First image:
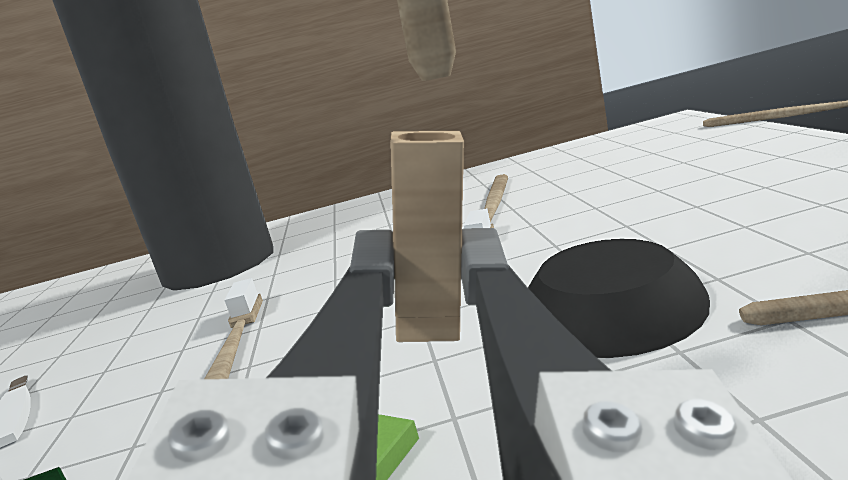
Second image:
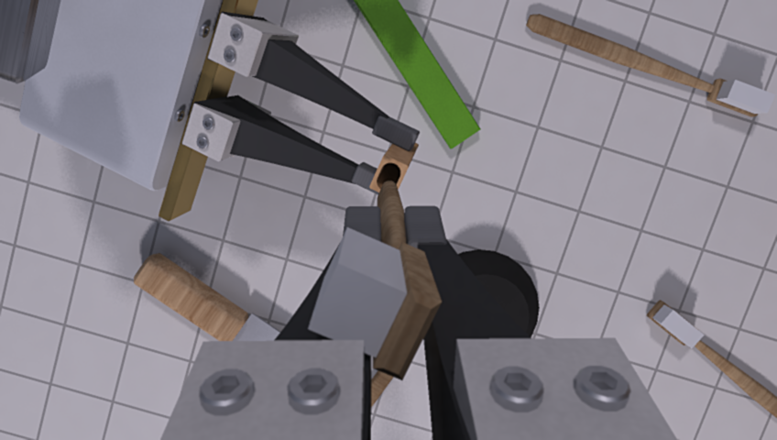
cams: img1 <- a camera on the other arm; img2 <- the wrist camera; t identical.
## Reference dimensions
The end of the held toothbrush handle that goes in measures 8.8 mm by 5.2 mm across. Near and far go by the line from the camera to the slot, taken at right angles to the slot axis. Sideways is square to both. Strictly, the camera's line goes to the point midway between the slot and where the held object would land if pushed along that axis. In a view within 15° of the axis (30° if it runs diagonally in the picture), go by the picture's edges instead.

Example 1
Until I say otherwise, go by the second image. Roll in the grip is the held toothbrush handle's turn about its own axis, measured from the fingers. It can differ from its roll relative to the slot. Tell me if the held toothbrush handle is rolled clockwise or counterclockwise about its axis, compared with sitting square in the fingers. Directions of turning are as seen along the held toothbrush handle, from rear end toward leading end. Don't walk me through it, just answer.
Clockwise
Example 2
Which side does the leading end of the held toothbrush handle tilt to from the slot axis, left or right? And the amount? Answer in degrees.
Left, 5°
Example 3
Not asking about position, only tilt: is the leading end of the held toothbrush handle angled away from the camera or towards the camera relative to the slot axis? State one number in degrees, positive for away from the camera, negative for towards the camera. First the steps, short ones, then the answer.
Leading end at [387, 191]
50 mm back along its center line: [390, 220]
If it were straight, that would be at [359, 244]
The difference has a component of 35.2 px towards the camera
At about 3.71 px/mm, that's 35.2 / 3.71 = 9.5 mm
Its rear end leans asin(9.5 / 50) = 11° that way, so its leading end points away from the camera
Final answer: 11
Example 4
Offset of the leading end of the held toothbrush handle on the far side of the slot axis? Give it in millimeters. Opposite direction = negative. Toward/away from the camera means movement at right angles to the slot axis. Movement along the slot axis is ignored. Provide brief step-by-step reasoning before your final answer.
The second image: leading end at [387, 191], slot at [388, 177]
The first image: leading end at [436, 78], slot at [426, 136]
Let g be the gap along the axis, d the offset away from the second image's camera, and s the offset to the right in the second image
s ≈ 1.9 mm
In the second image it looks 4.6 mm out along the axis: 0.28 g + 0.96 d - 0.02 s = 4.6
In the first image it looks 10.6 mm out along the axis: 0.98 g - 0.01 d + 0.21 s = 10.6
Solving: g = 10.4 mm, d = 1.8 mm
Final answer: 1.8
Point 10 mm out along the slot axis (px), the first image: [426, 82]
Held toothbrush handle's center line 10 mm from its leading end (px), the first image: [426, 22]
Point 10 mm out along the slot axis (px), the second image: [384, 184]
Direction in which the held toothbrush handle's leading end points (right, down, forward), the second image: [-0.02, -0.18, 0.98]
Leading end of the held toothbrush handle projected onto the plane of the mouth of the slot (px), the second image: [391, 184]
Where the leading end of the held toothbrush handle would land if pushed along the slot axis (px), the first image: [436, 134]
